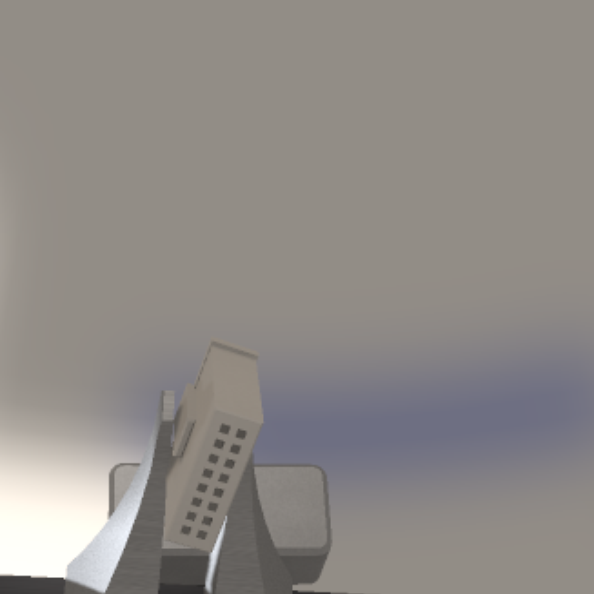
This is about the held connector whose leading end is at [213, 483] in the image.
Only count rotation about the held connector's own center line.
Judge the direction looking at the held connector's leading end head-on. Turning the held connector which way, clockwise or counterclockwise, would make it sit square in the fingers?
counterclockwise
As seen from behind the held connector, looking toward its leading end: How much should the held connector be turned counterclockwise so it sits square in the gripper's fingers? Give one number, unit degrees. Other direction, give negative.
-14
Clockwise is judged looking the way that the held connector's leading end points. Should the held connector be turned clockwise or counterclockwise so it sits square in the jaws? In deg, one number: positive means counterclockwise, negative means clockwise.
-14
